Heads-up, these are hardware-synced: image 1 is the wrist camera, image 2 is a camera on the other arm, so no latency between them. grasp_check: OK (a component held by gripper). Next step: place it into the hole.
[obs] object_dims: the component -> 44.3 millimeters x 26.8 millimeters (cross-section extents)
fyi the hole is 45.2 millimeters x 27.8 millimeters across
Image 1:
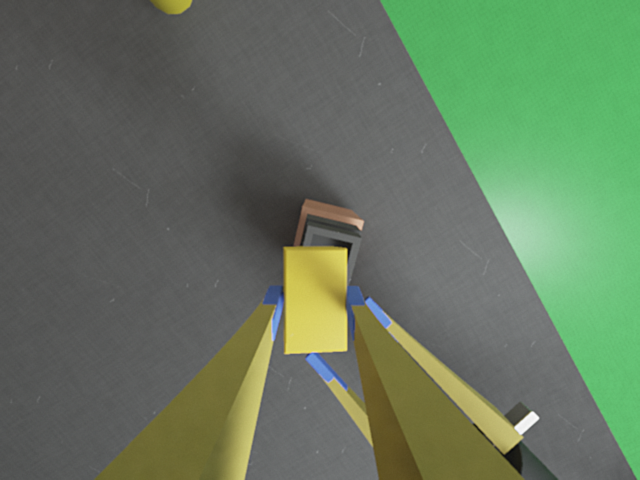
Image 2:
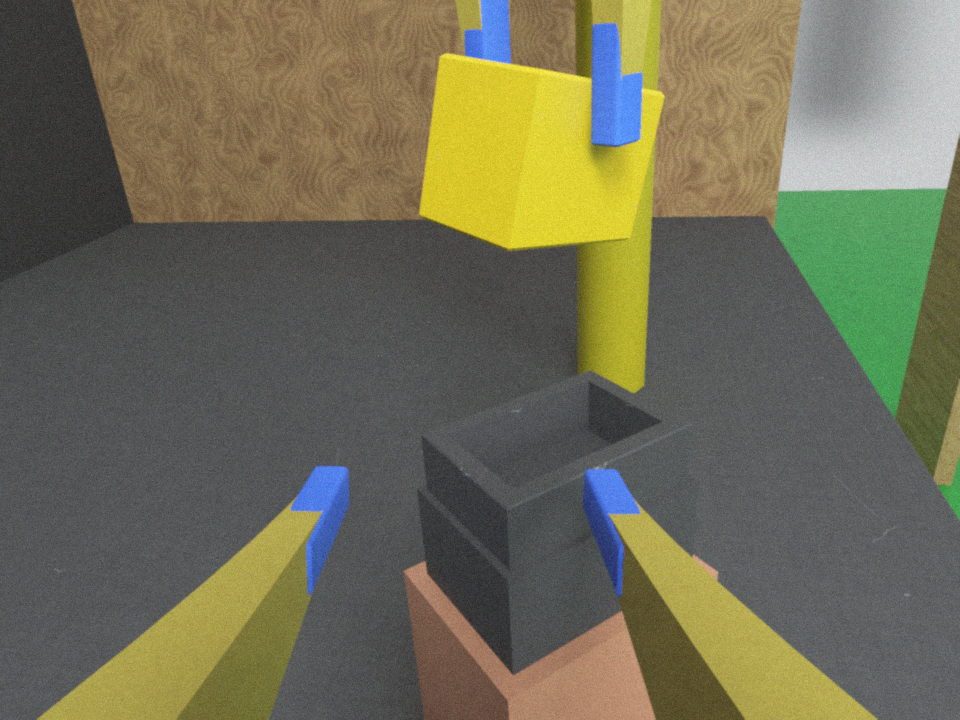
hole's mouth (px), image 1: [325, 269]
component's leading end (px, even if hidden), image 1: [308, 288]
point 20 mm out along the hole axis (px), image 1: [326, 279]
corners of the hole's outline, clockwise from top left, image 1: [313, 233], [352, 243], [336, 303], [298, 295]
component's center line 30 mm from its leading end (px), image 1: [315, 298]
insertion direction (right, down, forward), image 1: [-0.01, -0.20, 0.98]
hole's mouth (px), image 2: [555, 428]
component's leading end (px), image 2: [528, 230]
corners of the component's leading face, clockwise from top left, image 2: [424, 219], [545, 214], [624, 240], [507, 251]
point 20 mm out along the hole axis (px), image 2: [554, 355]
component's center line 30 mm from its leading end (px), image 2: [554, 93]
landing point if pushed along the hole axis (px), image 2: [534, 408]
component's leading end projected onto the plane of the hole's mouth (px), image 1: [310, 263]

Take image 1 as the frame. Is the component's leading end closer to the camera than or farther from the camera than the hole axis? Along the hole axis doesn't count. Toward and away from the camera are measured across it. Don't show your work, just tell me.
closer

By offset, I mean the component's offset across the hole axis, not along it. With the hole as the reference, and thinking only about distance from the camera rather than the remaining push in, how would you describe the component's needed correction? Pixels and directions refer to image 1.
Further from the camera

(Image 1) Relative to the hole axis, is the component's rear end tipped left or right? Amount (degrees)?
right, 6.9 degrees

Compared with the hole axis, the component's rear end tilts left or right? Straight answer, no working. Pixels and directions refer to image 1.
right

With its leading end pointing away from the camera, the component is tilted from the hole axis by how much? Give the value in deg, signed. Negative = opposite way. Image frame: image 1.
11.3

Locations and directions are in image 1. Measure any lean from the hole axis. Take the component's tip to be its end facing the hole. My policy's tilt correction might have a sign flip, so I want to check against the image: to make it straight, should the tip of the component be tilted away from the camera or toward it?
The tip should be tilted toward the camera.

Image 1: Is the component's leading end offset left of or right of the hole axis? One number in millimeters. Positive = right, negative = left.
-10.2

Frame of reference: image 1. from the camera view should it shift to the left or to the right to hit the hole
to the right

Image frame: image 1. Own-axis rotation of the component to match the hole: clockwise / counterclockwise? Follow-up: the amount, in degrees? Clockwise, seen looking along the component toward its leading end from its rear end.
clockwise, 12.7 degrees

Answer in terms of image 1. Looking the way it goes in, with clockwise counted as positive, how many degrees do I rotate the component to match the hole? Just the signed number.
+12.7

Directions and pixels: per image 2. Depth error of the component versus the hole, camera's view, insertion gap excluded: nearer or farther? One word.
farther

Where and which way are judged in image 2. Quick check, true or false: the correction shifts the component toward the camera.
True
